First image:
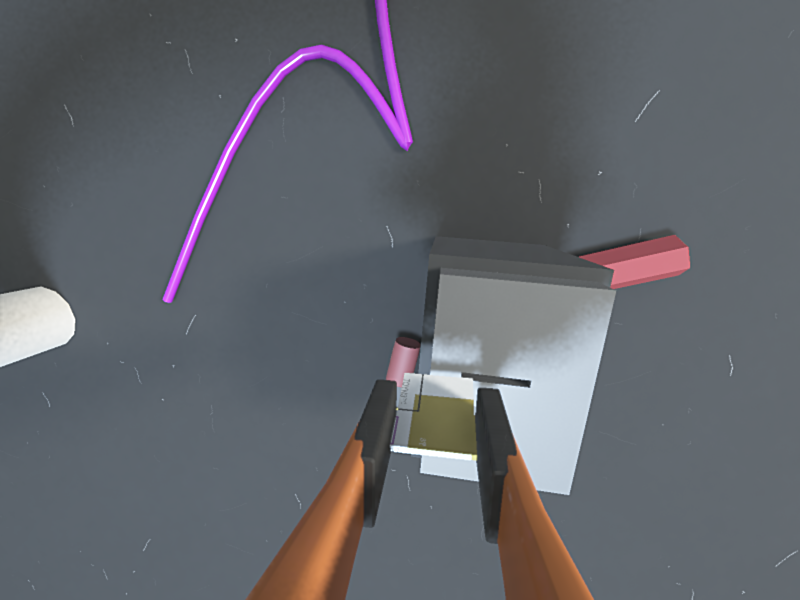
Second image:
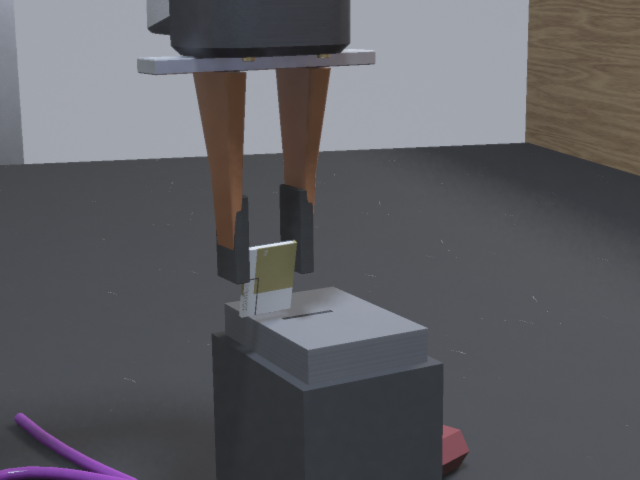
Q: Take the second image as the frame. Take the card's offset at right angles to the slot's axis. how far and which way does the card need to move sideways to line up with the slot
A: 19 mm right

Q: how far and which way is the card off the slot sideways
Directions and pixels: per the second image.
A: 19 mm left

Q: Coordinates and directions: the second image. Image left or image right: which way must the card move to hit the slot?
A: Image right

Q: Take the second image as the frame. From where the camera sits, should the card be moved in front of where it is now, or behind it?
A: behind

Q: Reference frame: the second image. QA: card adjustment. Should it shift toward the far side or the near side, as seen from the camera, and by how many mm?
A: Far side, 9 mm

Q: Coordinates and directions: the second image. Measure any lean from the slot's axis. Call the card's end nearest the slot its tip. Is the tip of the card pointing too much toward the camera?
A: No

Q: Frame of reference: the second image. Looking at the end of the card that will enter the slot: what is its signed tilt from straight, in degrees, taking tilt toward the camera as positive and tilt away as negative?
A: -13°

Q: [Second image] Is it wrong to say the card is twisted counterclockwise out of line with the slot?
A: No

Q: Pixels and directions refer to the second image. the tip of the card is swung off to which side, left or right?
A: left

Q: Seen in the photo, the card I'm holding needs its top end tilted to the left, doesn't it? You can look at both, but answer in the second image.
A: Yes

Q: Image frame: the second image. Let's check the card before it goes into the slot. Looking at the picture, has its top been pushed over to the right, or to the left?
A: Right
